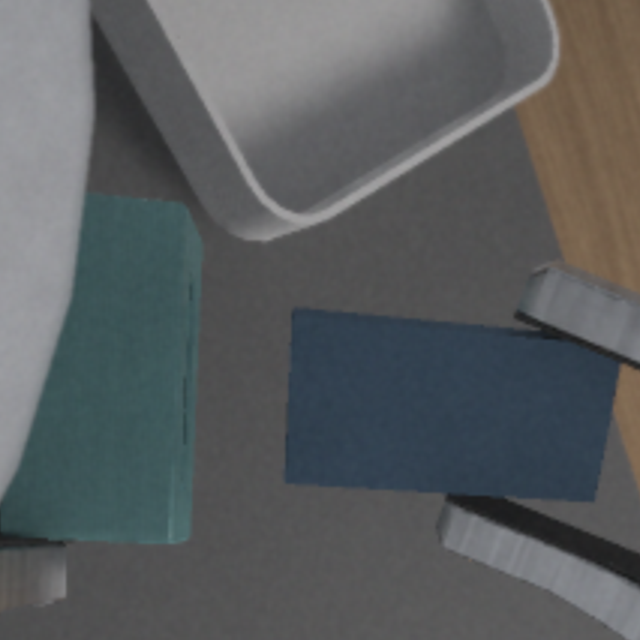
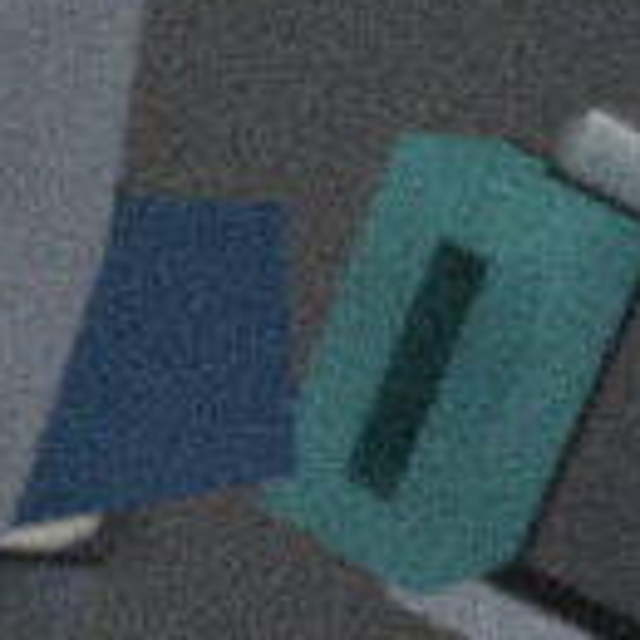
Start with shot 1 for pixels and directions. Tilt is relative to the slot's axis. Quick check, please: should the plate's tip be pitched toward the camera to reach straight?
No
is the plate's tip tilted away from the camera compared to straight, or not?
no
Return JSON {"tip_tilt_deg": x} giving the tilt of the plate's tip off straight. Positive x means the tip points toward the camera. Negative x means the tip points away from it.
{"tip_tilt_deg": 2.2}
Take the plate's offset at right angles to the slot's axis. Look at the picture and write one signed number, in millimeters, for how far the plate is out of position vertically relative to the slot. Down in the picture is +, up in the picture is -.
+0.9 mm
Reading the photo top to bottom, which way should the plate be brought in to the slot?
Toward the top
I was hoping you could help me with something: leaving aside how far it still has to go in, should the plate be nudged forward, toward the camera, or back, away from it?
forward
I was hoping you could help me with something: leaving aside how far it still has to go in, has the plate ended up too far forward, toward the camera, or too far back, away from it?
back
